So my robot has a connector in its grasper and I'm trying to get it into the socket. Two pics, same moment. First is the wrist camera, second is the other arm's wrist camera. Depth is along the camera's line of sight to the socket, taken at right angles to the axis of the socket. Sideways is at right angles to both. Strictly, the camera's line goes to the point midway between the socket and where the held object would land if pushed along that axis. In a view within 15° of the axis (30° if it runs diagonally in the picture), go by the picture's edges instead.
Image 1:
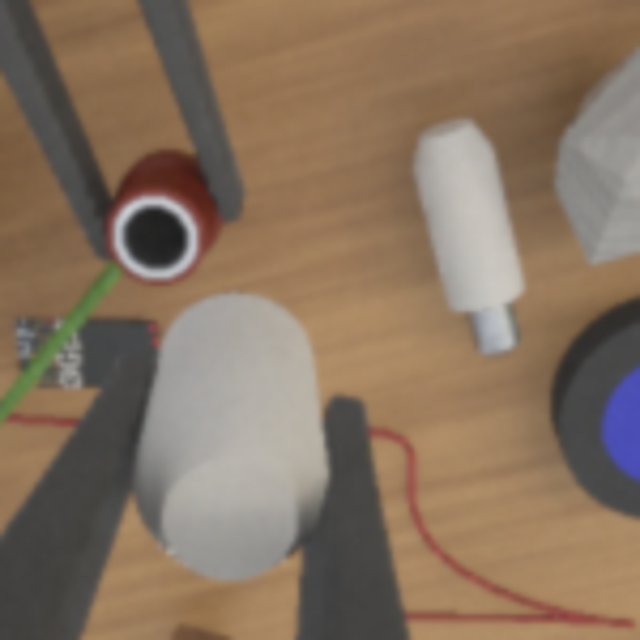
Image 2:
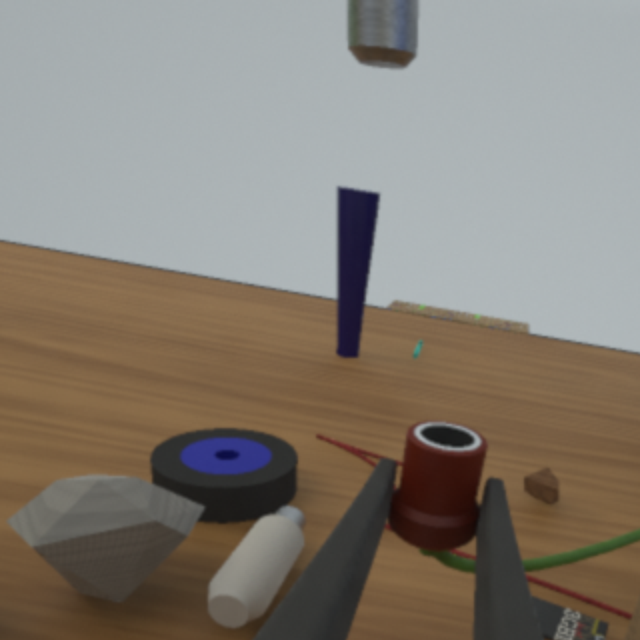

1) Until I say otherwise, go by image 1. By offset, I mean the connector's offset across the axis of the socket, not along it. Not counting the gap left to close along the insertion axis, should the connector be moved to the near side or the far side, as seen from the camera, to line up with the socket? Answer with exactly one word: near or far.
far
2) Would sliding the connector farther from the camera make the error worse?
No
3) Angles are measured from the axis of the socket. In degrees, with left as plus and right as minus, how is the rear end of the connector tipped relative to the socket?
-2°
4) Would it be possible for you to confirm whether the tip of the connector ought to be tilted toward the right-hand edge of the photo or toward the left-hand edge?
It ought to be tilted toward the right-hand edge.
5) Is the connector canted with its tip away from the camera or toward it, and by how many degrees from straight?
Tip away from the camera, 5°
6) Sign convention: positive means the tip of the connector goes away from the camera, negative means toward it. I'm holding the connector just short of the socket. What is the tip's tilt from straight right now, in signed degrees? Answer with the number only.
5
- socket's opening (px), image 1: (155, 238)
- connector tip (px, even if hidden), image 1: (238, 332)
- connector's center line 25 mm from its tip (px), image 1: (235, 401)
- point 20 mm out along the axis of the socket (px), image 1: (138, 275)
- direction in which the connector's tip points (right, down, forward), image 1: [-0.03, -0.40, 0.92]
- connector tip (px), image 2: (382, 64)
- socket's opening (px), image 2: (447, 436)
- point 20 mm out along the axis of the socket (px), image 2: (463, 344)
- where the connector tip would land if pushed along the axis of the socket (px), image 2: (349, 419)
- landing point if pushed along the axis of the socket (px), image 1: (269, 198)
